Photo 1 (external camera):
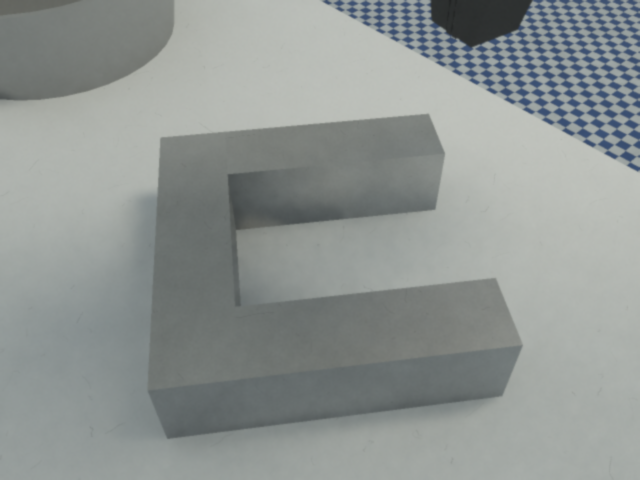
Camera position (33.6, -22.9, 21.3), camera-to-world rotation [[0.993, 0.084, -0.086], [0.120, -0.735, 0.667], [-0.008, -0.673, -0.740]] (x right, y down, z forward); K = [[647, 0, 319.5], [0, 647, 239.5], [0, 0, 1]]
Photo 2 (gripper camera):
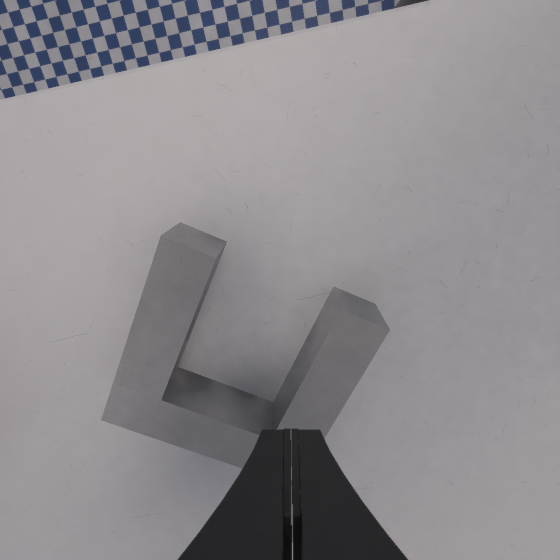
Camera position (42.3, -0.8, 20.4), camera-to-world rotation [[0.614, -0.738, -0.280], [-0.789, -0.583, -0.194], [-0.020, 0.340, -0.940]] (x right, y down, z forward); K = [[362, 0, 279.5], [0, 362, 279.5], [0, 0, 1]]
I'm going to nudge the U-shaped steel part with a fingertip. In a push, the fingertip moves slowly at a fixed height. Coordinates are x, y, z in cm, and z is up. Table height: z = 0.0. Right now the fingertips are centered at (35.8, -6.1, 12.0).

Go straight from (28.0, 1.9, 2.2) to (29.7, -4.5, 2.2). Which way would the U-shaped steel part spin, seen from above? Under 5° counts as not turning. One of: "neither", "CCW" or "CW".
neither
